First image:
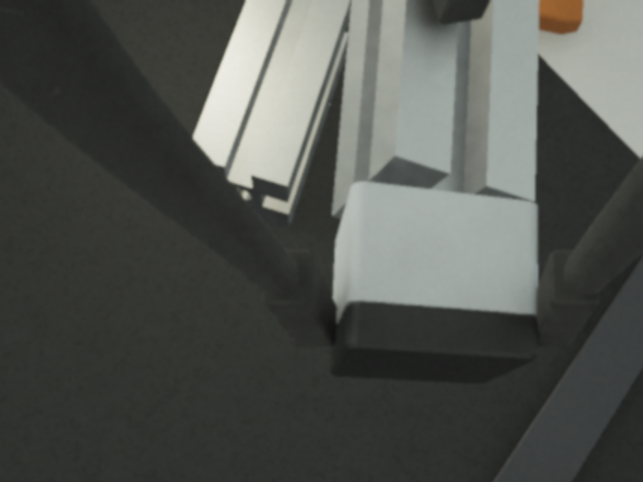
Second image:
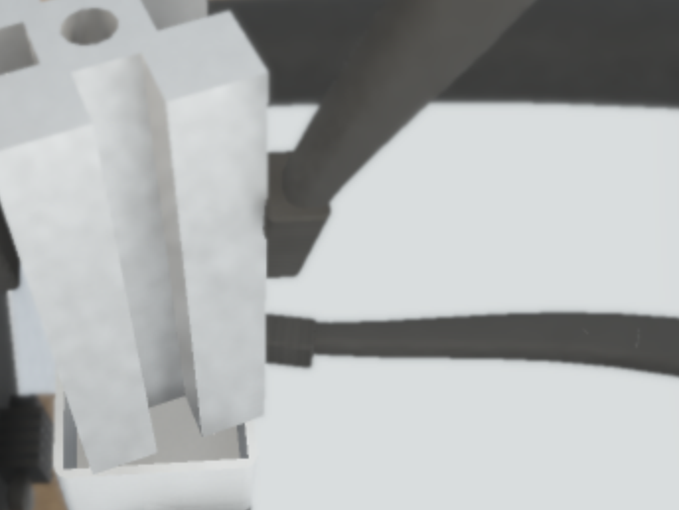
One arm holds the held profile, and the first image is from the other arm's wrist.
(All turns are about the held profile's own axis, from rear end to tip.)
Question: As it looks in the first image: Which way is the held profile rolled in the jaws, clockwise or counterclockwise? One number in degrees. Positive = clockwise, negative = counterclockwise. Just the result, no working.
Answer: 16

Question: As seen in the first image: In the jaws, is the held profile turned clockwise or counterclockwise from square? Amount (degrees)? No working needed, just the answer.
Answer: 16° clockwise

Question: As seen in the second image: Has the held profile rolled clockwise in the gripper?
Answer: No

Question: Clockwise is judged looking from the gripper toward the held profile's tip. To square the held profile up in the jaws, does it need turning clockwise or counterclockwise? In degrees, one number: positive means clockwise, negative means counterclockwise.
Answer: 16

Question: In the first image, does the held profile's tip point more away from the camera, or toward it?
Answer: Toward
